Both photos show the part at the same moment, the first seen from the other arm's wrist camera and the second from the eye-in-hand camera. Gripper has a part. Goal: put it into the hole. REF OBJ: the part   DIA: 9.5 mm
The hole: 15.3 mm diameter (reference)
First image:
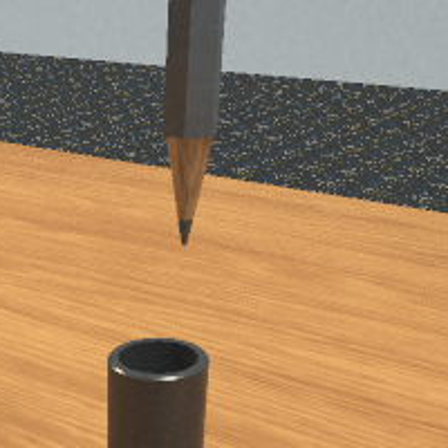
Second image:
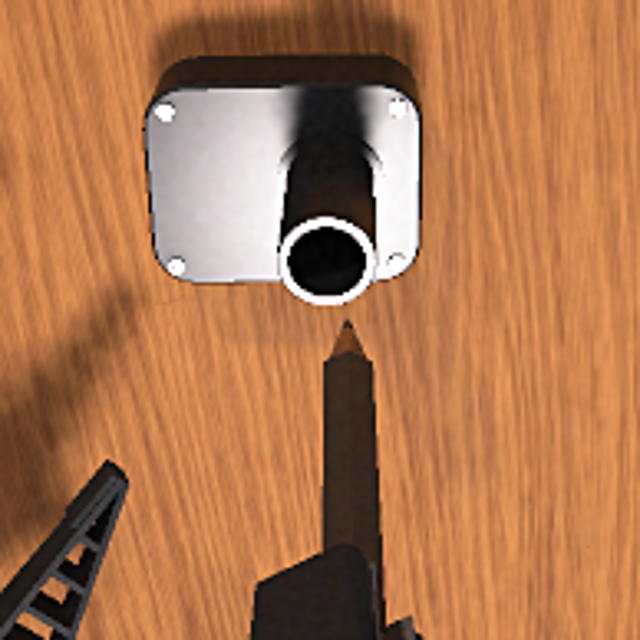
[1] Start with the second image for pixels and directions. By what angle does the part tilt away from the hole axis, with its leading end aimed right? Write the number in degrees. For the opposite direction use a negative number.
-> -0.7

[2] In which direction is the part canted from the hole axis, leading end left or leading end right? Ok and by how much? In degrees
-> left, 0.7°

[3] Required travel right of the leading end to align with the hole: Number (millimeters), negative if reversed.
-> -4

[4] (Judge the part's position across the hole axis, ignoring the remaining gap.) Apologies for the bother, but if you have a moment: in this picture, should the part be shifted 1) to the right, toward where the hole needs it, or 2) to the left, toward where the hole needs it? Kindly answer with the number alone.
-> 2

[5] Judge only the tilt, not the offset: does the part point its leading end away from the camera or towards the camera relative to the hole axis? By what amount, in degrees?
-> 0.0°

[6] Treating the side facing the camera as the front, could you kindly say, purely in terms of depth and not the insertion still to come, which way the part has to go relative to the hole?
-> Toward the front

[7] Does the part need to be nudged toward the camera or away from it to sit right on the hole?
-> Toward it
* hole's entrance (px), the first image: [158, 356]
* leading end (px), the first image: [184, 244]
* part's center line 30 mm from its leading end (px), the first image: [194, 61]
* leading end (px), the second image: [347, 321]
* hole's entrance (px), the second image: [326, 262]
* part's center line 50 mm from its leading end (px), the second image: [350, 479]
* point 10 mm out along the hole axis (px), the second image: [326, 285]
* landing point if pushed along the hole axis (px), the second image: [347, 270]
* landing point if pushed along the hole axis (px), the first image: [179, 353]

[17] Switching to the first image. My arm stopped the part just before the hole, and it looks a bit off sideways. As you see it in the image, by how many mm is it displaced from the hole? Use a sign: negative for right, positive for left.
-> -4 mm

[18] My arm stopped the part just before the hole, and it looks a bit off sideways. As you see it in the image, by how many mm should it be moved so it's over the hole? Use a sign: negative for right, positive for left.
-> +4 mm
